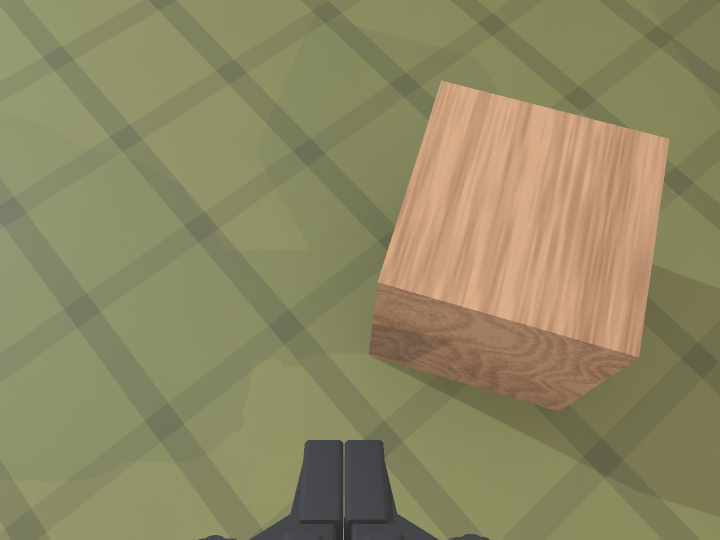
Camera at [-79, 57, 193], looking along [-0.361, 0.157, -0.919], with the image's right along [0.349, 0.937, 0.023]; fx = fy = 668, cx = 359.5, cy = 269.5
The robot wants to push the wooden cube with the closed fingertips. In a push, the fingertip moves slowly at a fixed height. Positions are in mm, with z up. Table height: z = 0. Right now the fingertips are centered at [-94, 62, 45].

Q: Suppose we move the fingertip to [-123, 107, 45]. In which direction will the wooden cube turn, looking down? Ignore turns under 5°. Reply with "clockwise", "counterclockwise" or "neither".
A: neither

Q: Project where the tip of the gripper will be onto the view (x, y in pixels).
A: [479, 285]
